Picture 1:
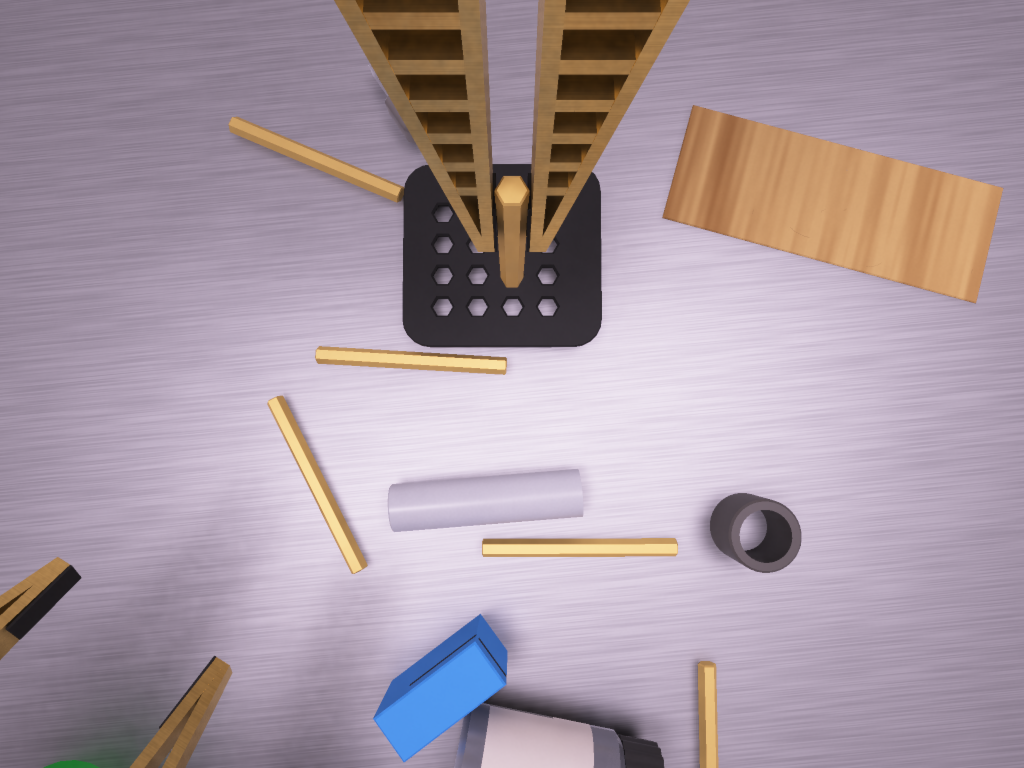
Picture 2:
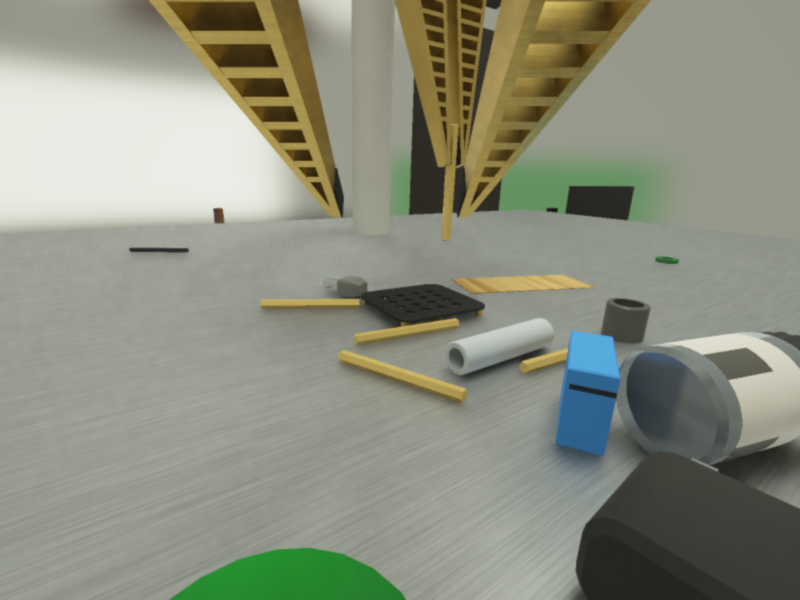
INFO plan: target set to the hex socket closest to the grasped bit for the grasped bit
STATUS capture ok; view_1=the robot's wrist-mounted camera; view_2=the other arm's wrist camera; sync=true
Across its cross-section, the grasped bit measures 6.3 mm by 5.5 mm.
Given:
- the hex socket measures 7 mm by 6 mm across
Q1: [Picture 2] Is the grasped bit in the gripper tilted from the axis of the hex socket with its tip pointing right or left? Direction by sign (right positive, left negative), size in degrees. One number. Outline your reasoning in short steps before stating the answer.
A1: Tip at (445, 240)
50 mm back along its center line: (451, 156)
If it were straight, that would be at (450, 156)
The difference has a component of 0.3 px right
At about 1.69 px/mm, that's 0.3 / 1.69 = 0.2 mm
Its rear end leans asin(0.2 / 50) = 0° that way
=> 0

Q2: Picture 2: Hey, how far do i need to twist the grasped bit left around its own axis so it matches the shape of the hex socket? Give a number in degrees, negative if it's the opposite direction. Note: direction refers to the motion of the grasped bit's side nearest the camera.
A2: 0

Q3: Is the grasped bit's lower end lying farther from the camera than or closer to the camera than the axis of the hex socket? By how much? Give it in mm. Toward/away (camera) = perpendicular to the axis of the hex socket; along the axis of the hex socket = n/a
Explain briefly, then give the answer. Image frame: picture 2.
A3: Tip at (445, 240), hex socket at (441, 306)
Gap along the axis ≈ 43.9 mm
Pushed straight in, it lands at (441, 306)
Its miss has a component of 0.1 px closer to the camera
Scale that way ≈ 0.47 px/mm
Offset = 0.1 / 0.47 = 0.2 mm
=> closer, 0.2 mm
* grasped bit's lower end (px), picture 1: (512, 278)
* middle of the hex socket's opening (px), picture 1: (512, 306)
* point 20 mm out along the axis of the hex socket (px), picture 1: (512, 294)
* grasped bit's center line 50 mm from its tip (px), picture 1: (512, 221)
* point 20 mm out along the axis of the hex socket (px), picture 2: (443, 276)
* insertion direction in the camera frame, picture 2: [-0.03, 0.95, 0.30]
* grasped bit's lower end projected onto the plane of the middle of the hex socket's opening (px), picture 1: (512, 307)
